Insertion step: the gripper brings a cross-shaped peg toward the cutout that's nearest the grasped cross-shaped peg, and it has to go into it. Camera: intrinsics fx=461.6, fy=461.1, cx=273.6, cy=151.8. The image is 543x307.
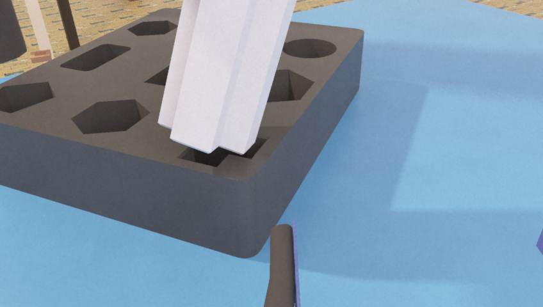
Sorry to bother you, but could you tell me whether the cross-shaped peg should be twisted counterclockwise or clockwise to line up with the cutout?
Clockwise

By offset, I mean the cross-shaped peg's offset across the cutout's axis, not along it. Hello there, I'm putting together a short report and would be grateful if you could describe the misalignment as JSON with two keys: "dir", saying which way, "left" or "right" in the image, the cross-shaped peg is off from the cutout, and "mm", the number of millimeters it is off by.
{"dir": "left", "mm": 6}

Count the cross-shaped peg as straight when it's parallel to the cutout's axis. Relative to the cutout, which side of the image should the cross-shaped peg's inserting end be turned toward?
Right

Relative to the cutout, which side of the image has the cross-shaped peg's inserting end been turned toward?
Left

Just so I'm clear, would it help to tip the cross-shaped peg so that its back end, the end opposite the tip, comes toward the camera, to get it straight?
Yes

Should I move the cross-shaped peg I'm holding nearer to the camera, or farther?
I should move it farther.

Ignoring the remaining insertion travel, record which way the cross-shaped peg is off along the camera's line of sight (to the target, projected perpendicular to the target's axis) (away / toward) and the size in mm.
Toward, 8 mm
